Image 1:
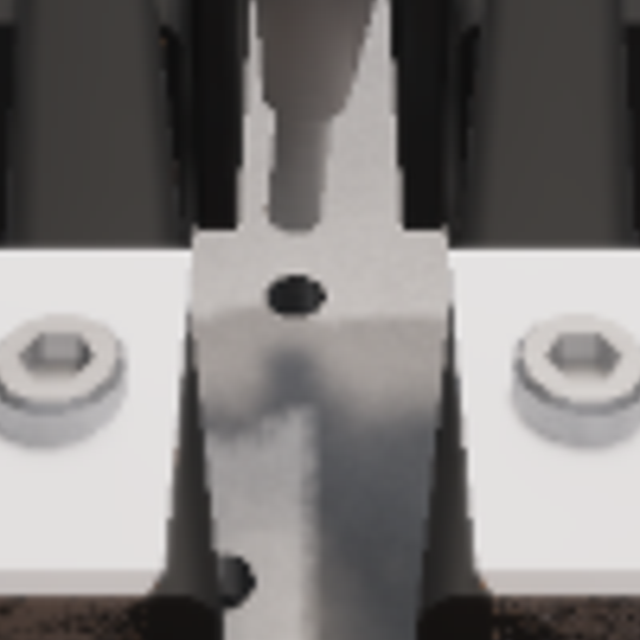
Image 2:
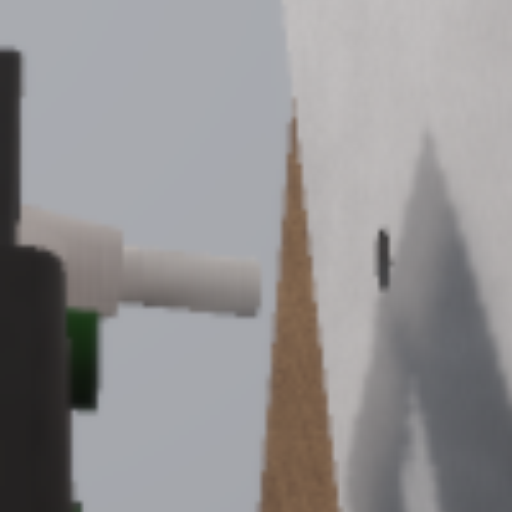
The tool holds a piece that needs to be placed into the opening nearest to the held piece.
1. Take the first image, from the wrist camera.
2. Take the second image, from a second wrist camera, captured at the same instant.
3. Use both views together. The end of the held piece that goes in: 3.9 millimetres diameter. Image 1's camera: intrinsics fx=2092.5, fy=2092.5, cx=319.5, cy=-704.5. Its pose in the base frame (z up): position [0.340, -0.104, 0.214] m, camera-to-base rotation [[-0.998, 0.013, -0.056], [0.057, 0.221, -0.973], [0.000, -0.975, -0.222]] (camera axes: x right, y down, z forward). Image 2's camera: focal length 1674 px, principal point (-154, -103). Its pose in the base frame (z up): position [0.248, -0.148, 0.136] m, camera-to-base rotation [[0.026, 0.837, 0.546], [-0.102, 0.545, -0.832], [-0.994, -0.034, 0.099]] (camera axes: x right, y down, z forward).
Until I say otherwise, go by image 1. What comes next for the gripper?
Tilt the piece's back end 4.8 degrees left, pivoting on its tip. Shift the piece 3.3 mm farther from the camera. Then push it straight in.
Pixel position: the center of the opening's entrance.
(295, 296)
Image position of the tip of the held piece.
(294, 216)
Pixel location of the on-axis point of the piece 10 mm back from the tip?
(305, 90)
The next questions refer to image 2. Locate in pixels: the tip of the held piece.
(256, 289)
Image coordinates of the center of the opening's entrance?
(383, 259)
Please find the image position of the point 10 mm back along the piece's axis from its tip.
(111, 273)
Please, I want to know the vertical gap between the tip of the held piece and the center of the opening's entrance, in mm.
9.1 mm
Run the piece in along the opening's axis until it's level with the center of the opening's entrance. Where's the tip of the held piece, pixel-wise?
(390, 296)
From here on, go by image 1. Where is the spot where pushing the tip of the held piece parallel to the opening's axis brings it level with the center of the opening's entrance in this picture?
(294, 327)
